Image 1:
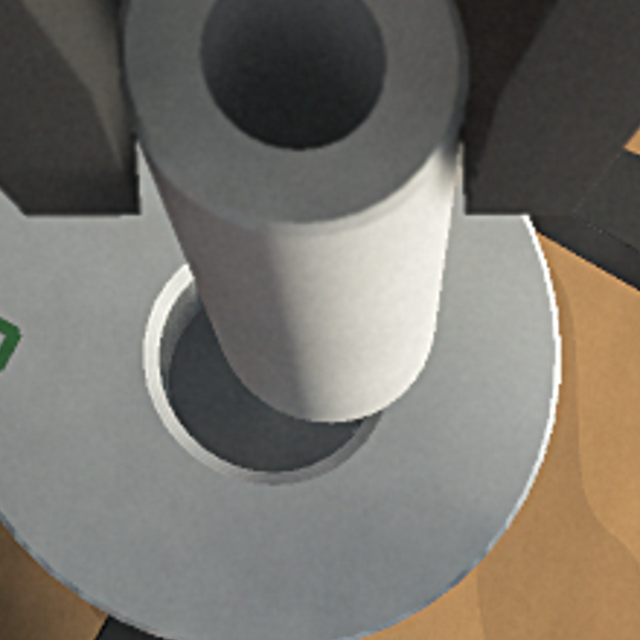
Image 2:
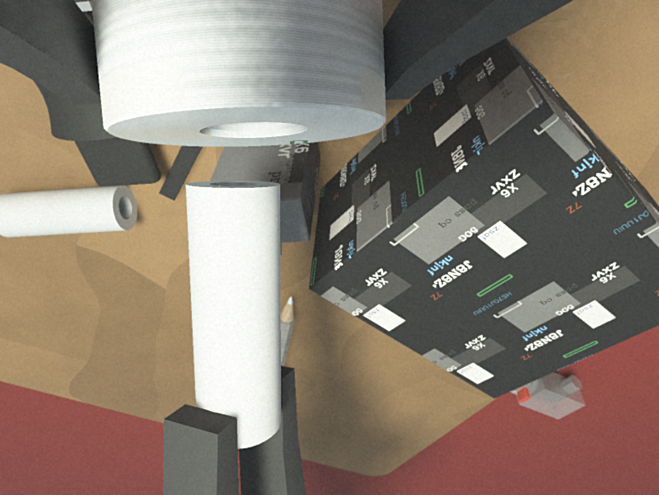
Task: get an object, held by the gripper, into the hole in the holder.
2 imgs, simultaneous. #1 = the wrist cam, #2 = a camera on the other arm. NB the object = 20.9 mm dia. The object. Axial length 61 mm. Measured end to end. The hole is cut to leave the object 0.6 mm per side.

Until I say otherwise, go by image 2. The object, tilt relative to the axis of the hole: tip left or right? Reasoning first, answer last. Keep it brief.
Tip at (233,184)
50 mm back along its center line: (238,385)
If it were straight, that would be at (248,395)
The difference has a component of 9.4 px left
At about 4.18 px/mm, that's 9.4 / 4.18 = 2.2 mm
Its tail end leans asin(2.2 / 50) = 3° that way, so its tip points right
Answer: Right

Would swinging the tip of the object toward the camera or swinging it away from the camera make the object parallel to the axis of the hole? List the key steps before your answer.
If it were straight, the object would be seen about 88° from end-on
It's seen about 95° from end-on
Its tail end leans 95 - 88 = 7° away from the camera, so its tip points toward the camera
Answer: Away

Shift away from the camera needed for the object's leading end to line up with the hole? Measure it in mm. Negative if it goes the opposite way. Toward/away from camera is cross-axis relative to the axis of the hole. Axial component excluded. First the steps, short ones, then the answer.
Tip at (233,184), hole at (254,130)
Gap along the axis ≈ 12.1 mm
Pushed straight in, it lands at (230,129)
Its miss has a component of 1.7 px toward the camera
Scale that way ≈ 0.62 px/mm
Offset = 1.7 / 0.62 = 2.7 mm
Answer: +2.7

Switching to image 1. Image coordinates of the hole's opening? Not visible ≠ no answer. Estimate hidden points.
(269,362)

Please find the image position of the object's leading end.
(325,313)

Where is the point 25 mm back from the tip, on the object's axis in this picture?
(316,235)

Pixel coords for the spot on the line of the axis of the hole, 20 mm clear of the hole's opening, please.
(272,335)

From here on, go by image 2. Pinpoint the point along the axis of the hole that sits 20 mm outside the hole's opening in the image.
(260,217)

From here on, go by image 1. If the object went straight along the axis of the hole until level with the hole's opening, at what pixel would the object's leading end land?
(320,330)

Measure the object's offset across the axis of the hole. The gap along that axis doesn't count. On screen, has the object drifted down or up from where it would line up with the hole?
Up
